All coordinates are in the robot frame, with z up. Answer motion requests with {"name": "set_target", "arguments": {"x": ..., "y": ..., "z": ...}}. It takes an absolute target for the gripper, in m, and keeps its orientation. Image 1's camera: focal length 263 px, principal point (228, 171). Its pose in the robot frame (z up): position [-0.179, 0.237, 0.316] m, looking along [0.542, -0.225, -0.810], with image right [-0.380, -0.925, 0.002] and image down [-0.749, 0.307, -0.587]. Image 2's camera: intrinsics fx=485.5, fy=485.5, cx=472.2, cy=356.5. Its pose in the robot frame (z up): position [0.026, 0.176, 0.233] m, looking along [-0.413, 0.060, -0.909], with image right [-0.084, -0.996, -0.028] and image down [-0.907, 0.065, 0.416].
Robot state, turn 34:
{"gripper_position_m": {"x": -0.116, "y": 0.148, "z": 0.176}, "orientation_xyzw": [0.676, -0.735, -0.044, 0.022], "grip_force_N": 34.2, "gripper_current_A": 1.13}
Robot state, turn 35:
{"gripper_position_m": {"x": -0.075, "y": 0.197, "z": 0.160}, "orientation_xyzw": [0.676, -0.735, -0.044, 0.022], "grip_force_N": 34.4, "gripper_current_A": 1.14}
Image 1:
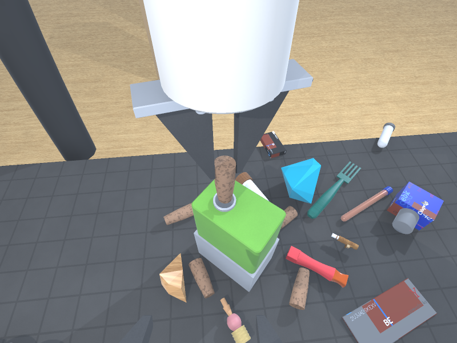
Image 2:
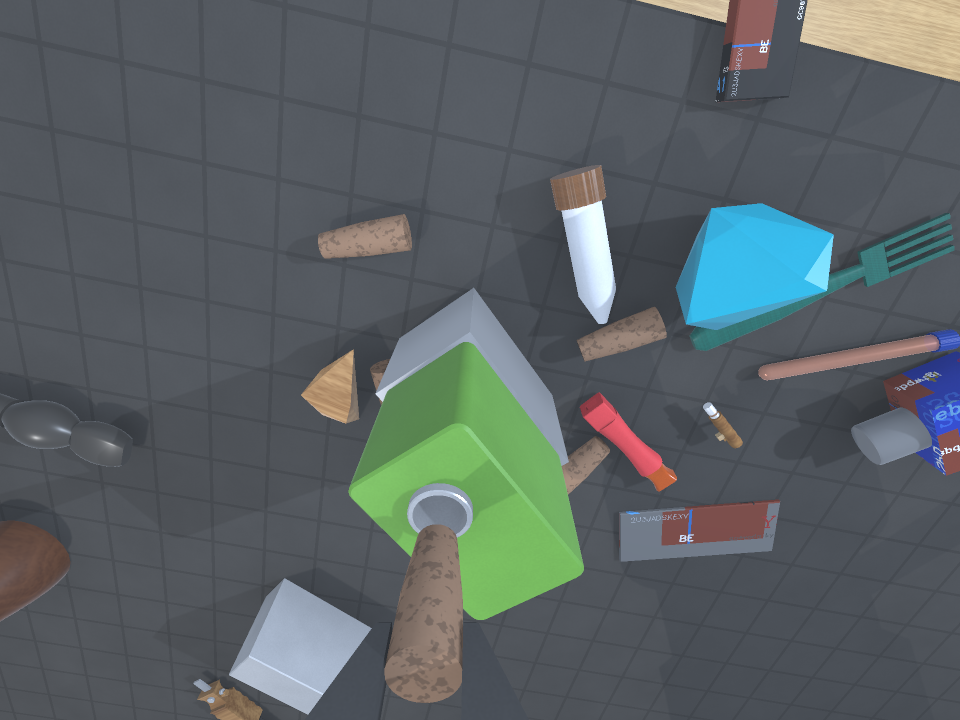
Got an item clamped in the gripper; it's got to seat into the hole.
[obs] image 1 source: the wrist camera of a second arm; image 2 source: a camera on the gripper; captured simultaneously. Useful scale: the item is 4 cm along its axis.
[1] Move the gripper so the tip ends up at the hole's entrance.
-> {"name": "set_target", "arguments": {"x": -0.073, "y": 0.197, "z": 0.153}}
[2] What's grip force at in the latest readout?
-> 34.4 N
